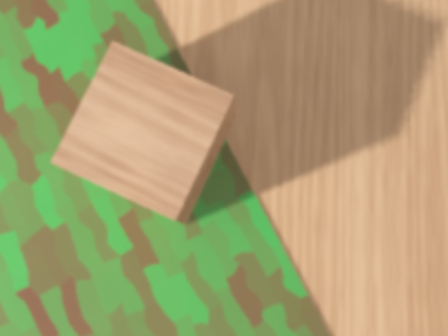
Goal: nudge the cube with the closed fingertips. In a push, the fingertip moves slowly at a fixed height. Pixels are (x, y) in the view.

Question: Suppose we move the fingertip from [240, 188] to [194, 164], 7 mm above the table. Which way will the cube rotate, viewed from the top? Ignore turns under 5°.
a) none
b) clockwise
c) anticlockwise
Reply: a
